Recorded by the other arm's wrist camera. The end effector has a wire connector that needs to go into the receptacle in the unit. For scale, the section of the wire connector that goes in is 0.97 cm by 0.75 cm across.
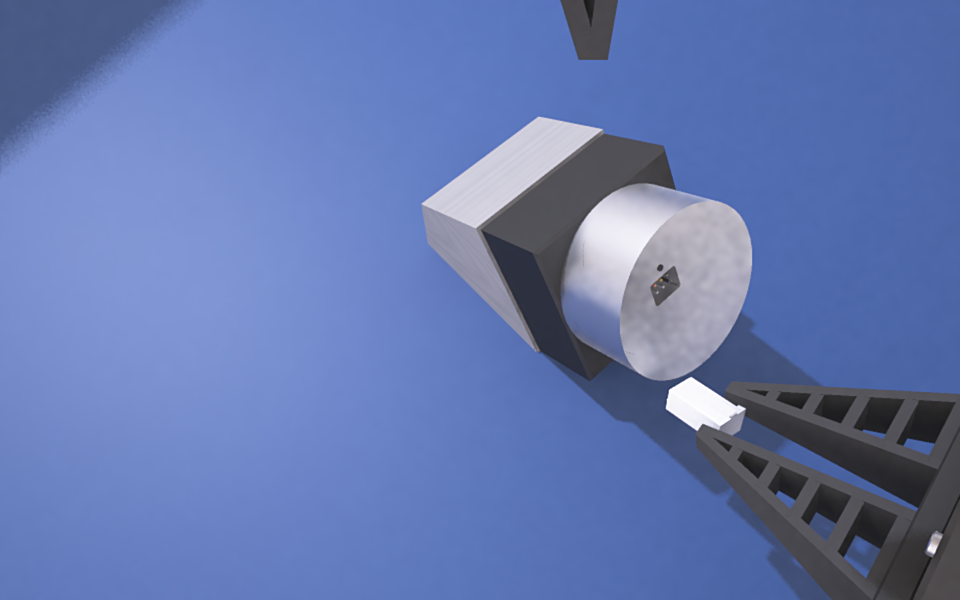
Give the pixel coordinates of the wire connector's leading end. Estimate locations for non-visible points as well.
[678, 392]
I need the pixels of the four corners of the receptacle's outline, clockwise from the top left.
[649, 286], [674, 264], [681, 285], [656, 307]
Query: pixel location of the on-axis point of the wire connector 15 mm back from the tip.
[721, 421]
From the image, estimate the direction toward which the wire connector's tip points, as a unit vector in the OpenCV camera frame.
[-0.60, -0.45, 0.66]
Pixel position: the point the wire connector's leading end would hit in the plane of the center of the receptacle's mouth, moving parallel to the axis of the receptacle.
[663, 384]
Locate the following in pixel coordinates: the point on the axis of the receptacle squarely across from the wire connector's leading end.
[681, 292]
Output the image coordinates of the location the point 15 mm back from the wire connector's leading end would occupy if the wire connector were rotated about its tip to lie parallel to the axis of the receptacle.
[720, 416]
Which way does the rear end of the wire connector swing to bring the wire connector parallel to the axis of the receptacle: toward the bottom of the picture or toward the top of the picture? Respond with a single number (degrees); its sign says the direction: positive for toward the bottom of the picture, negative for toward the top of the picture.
-5
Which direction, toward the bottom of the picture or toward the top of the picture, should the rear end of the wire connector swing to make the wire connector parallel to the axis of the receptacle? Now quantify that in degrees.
Up, 5°
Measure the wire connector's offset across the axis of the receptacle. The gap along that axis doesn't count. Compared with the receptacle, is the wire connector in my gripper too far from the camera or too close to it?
It's too far from the camera.
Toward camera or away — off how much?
20 mm away from the camera.
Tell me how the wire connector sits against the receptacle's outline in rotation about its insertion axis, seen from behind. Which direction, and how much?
Clockwise, 21 degrees
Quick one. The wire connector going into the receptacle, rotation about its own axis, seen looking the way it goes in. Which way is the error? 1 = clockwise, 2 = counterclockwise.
1
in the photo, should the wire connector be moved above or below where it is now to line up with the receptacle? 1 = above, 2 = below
1
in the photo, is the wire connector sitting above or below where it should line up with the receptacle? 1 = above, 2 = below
2
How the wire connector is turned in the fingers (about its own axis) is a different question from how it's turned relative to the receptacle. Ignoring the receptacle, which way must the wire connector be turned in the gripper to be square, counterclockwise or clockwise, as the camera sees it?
It must be turned counterclockwise in the gripper.
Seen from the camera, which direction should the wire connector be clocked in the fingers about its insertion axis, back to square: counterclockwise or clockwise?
counterclockwise
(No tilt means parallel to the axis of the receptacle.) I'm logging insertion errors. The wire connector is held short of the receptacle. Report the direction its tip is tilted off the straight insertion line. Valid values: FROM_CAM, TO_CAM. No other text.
TO_CAM
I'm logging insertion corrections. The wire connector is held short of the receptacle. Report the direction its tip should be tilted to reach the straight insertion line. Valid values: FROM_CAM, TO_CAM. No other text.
FROM_CAM
